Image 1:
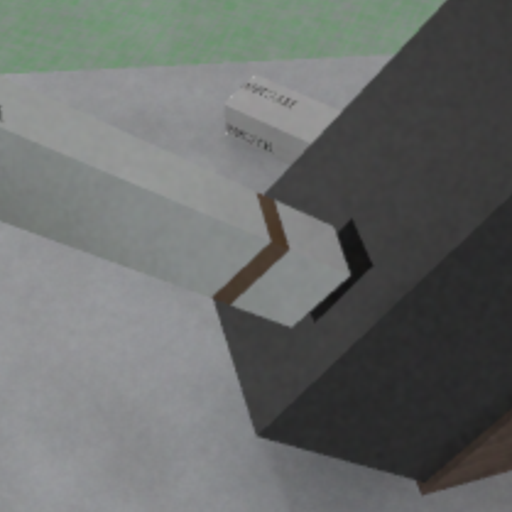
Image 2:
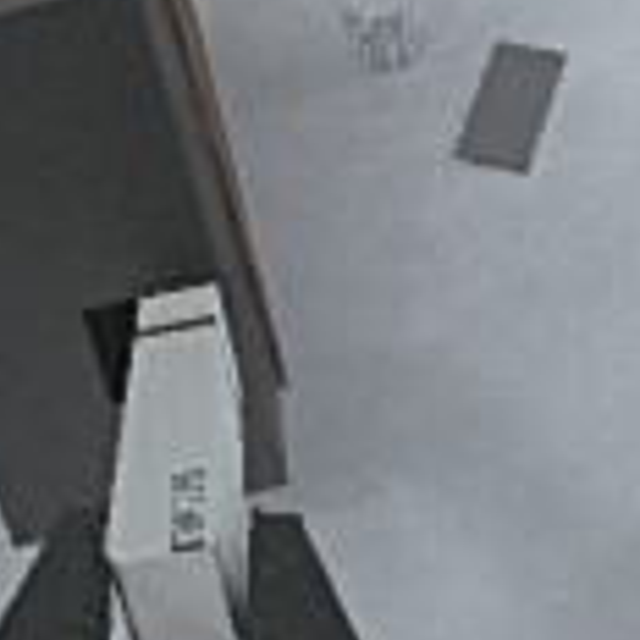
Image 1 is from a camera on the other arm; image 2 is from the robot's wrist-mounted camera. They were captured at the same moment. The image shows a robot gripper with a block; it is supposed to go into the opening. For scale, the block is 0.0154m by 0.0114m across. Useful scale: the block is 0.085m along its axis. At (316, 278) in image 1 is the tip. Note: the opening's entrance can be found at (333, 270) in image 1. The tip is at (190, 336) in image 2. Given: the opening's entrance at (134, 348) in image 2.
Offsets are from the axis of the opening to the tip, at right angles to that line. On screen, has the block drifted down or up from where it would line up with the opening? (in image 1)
Down
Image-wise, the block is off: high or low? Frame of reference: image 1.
Low
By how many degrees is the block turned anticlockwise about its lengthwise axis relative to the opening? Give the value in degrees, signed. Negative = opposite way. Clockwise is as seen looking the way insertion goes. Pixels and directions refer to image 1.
-4
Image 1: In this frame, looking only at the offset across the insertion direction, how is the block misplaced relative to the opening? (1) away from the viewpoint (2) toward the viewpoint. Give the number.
2
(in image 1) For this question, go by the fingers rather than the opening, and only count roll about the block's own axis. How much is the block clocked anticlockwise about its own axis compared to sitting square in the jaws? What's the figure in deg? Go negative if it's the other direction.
14
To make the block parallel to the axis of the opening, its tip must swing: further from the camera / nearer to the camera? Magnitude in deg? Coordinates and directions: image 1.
0°
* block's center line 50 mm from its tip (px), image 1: (76, 180)
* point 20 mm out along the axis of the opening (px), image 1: (254, 237)
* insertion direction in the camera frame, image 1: [0.68, 0.31, 0.67]
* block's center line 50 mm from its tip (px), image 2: (184, 471)
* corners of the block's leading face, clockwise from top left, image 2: (149, 301), (210, 289), (230, 369), (169, 381)
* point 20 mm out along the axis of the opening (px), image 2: (128, 394)
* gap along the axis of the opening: 12.0 mm
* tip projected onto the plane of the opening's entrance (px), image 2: (191, 311)
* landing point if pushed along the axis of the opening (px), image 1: (363, 297)
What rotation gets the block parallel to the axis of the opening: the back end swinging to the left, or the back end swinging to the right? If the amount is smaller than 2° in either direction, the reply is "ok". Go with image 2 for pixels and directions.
ok
